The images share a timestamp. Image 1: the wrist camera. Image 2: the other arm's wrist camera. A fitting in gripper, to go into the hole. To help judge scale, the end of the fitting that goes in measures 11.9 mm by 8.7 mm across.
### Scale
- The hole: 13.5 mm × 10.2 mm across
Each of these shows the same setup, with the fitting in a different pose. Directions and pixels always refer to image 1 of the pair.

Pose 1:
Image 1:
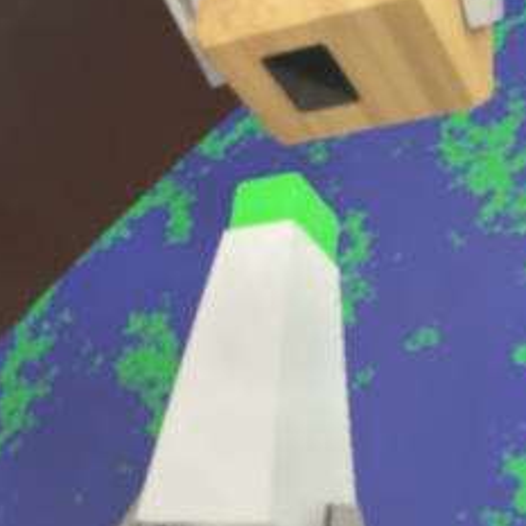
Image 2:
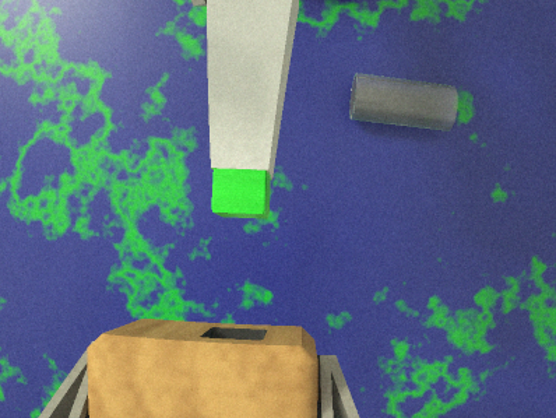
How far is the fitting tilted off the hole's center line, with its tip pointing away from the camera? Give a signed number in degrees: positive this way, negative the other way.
0
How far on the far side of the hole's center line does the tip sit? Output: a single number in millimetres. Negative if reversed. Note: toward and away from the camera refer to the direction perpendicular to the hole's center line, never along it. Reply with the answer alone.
0.0
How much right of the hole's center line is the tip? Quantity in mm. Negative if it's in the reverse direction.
-0.8
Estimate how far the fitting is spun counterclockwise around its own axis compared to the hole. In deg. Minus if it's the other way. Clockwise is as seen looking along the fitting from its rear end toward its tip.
0
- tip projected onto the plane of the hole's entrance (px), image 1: [306, 79]

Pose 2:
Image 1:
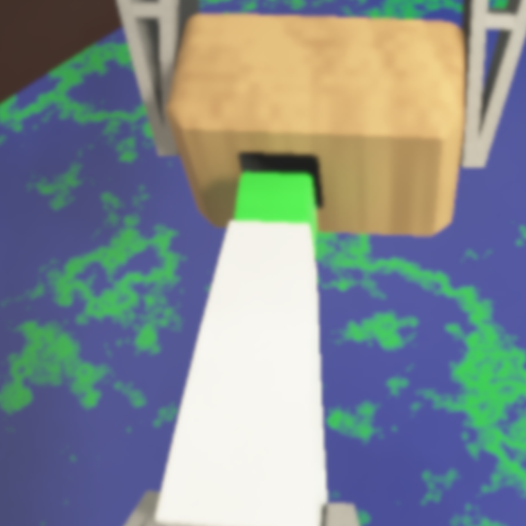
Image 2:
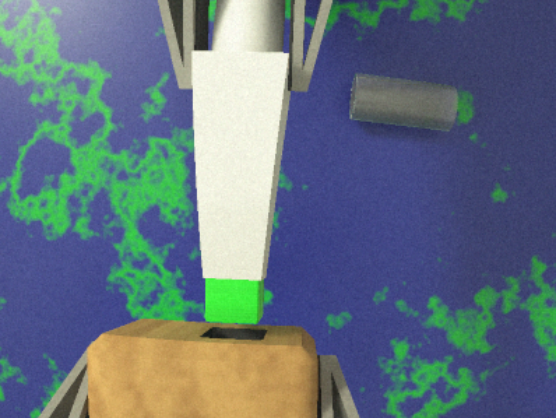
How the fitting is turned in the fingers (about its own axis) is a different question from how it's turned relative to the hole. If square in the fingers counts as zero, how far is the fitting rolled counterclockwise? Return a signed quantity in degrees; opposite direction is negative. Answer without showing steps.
0
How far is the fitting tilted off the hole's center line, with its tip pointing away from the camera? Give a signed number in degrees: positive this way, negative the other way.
0
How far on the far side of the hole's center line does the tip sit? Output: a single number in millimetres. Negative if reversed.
0.0
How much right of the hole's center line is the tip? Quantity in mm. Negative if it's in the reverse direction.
0.0
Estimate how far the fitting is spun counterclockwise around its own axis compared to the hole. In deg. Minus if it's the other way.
0
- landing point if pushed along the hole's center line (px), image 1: [282, 181]

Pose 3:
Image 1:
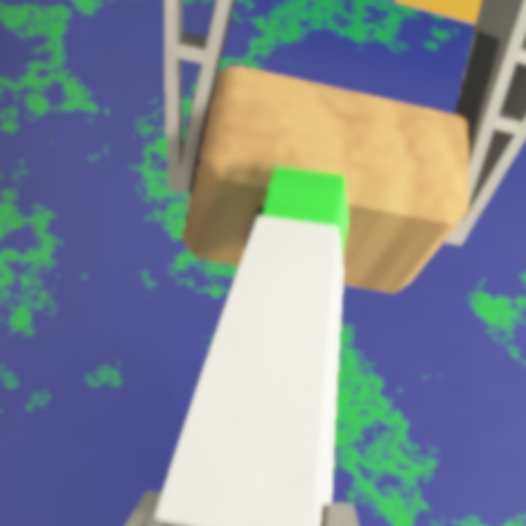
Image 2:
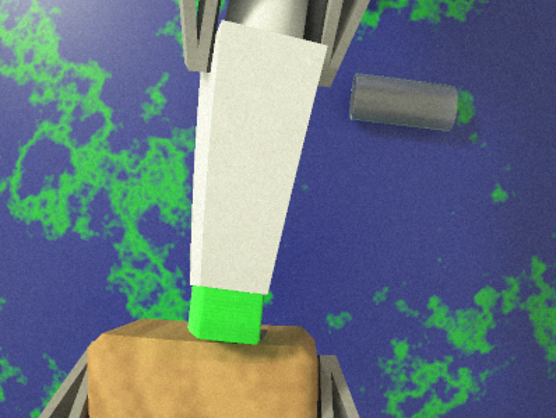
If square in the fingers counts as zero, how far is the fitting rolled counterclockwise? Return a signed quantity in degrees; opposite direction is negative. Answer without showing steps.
0
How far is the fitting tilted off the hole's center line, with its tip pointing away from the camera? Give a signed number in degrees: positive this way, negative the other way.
-4
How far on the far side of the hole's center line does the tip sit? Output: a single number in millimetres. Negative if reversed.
-14.1
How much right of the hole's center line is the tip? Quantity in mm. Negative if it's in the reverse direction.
2.9
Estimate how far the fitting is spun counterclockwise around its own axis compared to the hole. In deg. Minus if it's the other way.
17
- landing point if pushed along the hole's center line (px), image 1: [313, 183]

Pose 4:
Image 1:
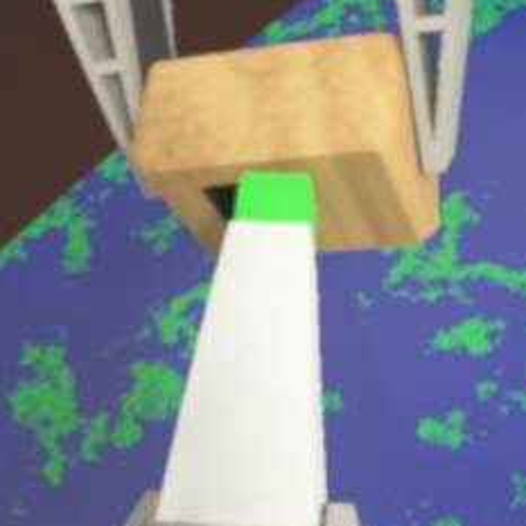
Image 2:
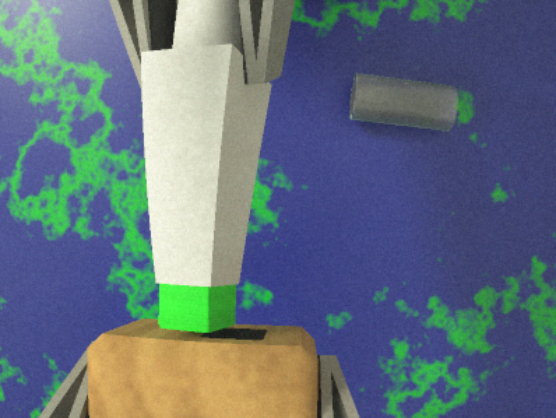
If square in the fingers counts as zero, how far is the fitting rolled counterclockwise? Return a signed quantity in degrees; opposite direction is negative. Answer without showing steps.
0
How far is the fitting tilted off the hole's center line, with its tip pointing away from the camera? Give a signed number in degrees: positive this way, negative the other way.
0
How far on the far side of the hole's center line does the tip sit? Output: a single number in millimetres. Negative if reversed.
-6.4
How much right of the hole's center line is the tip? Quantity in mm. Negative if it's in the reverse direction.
3.3
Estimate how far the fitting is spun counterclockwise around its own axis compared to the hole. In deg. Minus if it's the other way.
-14
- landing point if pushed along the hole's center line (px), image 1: [281, 188]
